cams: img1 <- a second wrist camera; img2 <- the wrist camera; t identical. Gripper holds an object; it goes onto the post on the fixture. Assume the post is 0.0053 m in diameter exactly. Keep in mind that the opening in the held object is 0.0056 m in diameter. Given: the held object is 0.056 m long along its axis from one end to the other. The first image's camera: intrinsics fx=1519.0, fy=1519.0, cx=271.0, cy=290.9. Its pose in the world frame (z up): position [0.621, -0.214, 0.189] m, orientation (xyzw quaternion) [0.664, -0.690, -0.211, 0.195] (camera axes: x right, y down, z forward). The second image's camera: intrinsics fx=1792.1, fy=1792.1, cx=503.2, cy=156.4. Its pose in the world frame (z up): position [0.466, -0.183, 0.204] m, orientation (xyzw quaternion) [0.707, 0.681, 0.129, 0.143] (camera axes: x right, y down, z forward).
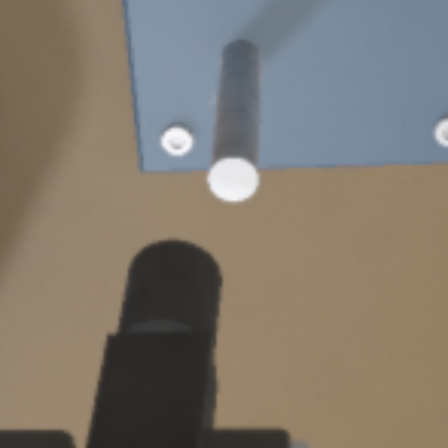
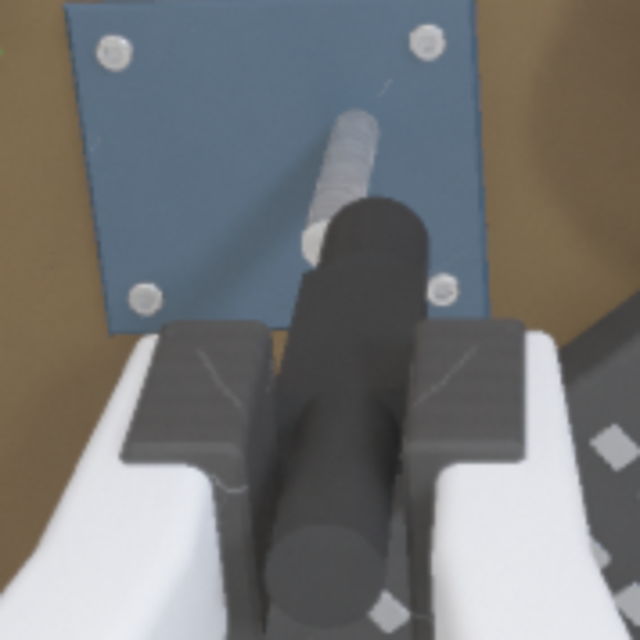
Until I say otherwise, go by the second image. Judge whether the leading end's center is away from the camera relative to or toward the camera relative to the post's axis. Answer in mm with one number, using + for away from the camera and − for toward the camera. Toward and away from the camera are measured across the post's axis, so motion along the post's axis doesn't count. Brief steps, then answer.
The second image: leading end at [376, 245], post at [328, 245]
The first image: leading end at [175, 276], post at [233, 179]
Let g be the gap along the axis, d the offset away from the second image's camera, and s the offset to the right in the second image
s ≈ 4.5 mm
In the second image it looks -1.0 mm out along the axis: 0.43 g + 0.9 d - 0.03 s = -1.0
In the first image it looks 10.6 mm out along the axis: 0.49 g - 0.86 d - 0.13 s = 10.6
Solving: g = 11.5 mm, d = -6.5 mm
Final answer: -6.5
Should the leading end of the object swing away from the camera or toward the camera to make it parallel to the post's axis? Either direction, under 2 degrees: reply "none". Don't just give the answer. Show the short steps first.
If it were straight, the object would be seen about 25° from end-on
It's seen about 22° from end-on
Its back end leans 25 - 22 = 3° toward the camera, so its leading end points away from the camera
Final answer: Toward
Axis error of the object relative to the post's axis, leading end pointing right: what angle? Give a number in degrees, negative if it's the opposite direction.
0
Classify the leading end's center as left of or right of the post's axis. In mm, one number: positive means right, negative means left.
4.5
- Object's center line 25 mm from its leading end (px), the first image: [152, 437]
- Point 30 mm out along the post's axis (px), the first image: [222, 337]
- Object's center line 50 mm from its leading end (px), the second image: [332, 526]
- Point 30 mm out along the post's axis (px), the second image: [291, 397]
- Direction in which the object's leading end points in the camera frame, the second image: [-0.01, -0.32, 0.95]
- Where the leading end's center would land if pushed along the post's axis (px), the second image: [385, 196]
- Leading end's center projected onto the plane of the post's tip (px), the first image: [181, 221]
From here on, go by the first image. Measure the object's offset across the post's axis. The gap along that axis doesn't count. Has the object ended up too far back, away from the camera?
Yes
